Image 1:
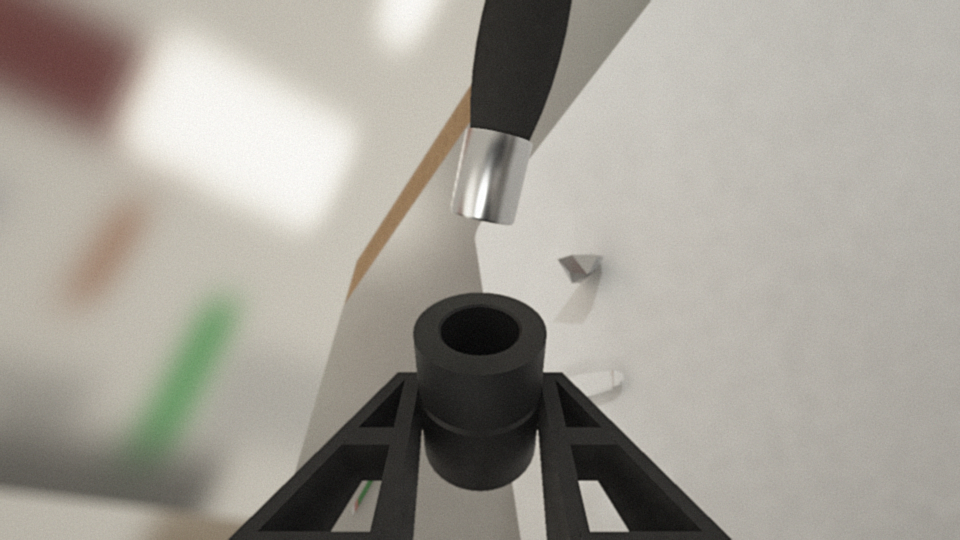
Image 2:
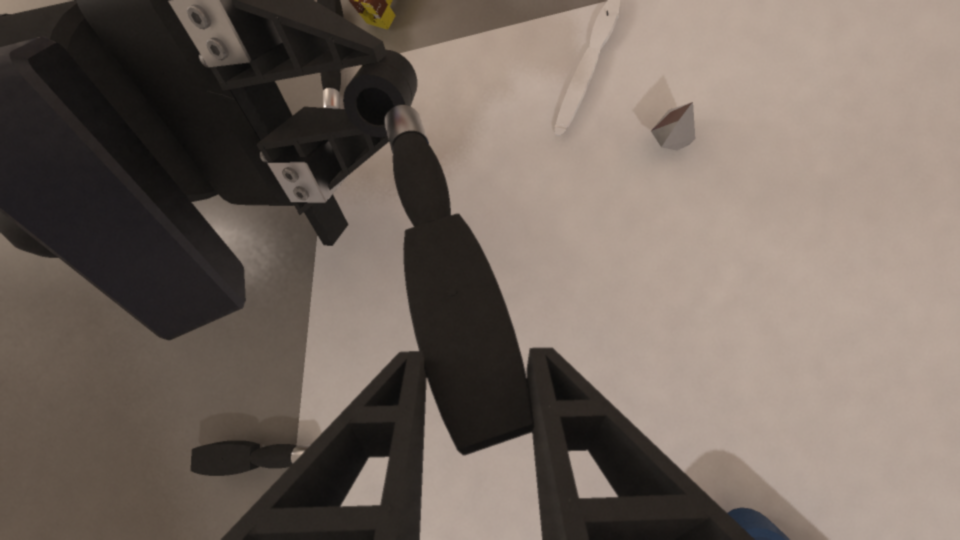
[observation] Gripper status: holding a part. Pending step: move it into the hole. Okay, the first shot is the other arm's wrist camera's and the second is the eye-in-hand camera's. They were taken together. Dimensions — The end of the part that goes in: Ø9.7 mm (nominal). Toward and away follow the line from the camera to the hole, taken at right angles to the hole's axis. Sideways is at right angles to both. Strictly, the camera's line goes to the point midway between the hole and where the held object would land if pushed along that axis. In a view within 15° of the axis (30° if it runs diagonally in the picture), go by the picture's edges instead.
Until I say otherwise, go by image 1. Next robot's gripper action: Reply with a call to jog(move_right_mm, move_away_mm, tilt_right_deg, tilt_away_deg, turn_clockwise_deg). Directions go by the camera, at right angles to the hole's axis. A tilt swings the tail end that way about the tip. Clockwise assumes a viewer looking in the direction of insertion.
jog(-0.2, -10.7, -12, -17, 0)
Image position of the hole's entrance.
(480, 327)
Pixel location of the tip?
(481, 218)
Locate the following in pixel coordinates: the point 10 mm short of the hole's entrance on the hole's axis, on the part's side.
(480, 264)
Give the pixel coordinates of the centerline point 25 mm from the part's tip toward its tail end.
(521, 37)
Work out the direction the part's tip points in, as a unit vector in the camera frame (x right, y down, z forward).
[-0.21, 0.96, 0.21]
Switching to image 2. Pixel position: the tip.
(402, 120)
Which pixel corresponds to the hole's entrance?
(375, 107)
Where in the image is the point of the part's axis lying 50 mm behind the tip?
(444, 263)
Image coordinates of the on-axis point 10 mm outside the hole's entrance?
(367, 122)
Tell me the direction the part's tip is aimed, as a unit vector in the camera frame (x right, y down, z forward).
[-0.28, -0.78, 0.56]
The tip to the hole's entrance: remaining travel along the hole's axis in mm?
12.1 mm
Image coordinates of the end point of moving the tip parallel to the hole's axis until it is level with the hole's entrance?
(409, 102)
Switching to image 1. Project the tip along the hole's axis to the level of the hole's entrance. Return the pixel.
(481, 287)
